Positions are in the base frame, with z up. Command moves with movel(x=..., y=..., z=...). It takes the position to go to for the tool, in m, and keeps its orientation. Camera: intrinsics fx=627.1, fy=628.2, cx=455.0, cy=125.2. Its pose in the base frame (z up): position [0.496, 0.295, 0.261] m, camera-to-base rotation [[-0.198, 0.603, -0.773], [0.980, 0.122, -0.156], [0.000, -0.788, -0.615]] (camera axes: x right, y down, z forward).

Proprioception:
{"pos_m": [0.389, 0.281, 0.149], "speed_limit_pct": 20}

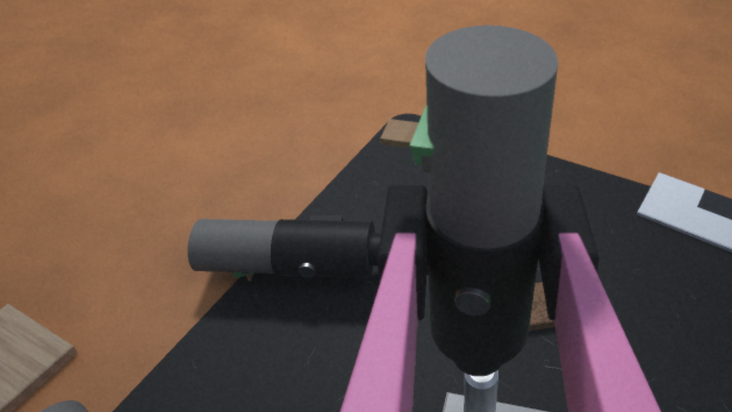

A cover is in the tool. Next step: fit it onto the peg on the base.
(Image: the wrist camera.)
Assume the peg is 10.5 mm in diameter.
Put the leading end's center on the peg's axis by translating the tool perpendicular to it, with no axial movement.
movel(x=0.387, y=0.282, z=0.149)
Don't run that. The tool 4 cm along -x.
movel(x=0.349, y=0.281, z=0.149)
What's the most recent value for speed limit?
20%
